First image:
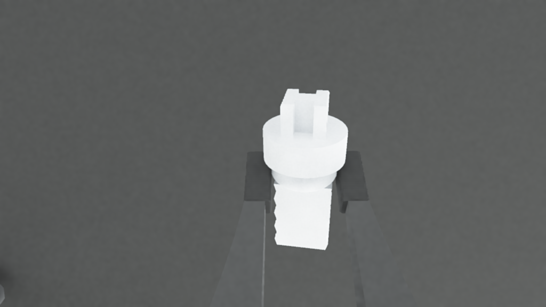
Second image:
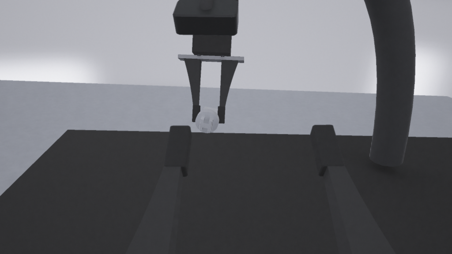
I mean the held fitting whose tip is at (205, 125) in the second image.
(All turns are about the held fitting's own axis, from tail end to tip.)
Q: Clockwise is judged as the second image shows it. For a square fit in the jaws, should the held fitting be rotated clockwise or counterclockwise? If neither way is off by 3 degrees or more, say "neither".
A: counterclockwise
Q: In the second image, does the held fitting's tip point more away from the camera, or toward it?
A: toward
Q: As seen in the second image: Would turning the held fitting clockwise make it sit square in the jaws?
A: no
